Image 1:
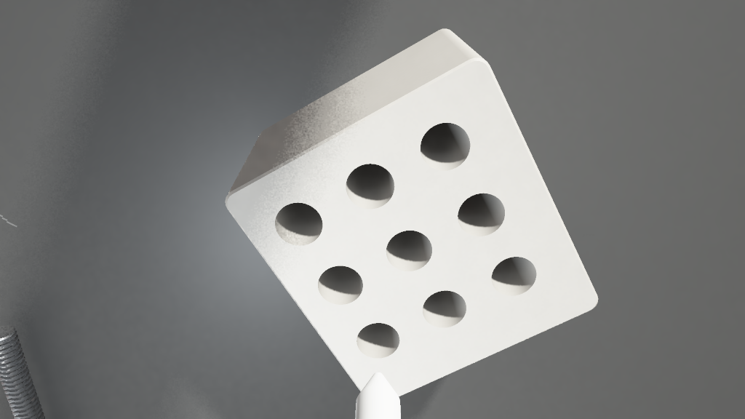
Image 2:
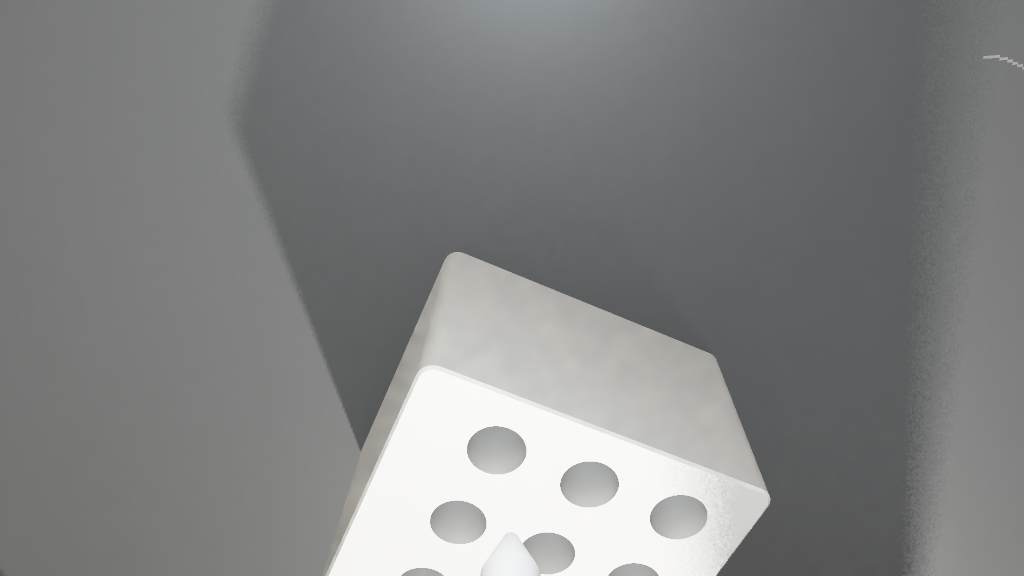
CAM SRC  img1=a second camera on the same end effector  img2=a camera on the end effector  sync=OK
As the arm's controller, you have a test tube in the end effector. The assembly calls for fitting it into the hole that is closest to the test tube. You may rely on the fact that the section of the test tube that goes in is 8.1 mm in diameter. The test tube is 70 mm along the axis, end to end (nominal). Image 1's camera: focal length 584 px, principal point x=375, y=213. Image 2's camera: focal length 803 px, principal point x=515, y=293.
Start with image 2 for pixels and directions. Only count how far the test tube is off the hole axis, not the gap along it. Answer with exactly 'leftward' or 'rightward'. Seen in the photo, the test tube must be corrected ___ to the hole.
leftward
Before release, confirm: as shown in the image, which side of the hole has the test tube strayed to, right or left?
Right
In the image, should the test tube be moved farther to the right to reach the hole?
No
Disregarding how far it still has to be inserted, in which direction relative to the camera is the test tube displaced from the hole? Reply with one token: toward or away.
away
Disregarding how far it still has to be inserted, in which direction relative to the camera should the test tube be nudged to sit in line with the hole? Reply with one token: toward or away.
toward
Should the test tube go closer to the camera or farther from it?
Closer
